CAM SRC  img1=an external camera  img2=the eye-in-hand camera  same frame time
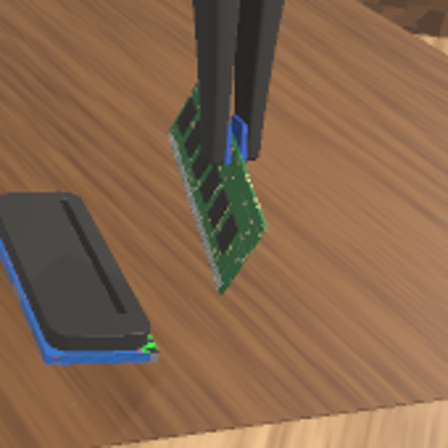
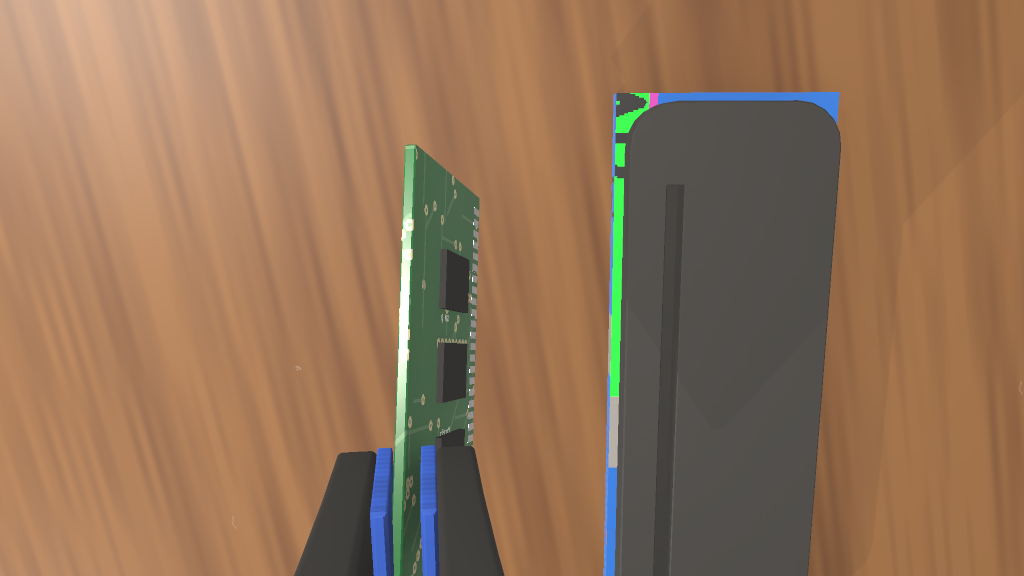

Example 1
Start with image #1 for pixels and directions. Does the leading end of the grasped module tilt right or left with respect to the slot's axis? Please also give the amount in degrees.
16° left

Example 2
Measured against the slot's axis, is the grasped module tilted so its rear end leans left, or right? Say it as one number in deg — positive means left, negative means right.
-16

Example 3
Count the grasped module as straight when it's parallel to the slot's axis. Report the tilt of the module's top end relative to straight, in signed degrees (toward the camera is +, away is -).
+11°

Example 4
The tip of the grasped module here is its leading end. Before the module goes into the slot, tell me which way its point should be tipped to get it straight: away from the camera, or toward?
Toward

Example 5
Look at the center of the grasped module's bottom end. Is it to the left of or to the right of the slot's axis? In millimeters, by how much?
37 mm right
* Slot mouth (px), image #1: [90, 252]
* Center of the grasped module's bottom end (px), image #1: [193, 211]
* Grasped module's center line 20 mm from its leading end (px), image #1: [215, 174]
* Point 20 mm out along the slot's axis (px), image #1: [98, 209]
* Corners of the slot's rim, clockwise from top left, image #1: [59, 200], [67, 200], [126, 311], [117, 312]
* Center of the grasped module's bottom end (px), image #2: [468, 462]
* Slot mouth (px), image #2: [667, 426]
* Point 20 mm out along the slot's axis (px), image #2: [690, 468]
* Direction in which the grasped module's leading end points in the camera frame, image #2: [0.19, 0.08, 0.98]
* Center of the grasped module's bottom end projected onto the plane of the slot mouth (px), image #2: [473, 424]
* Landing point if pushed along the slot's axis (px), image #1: [185, 251]

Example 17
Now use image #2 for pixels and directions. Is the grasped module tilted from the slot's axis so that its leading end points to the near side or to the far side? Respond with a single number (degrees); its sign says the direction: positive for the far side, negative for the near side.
18
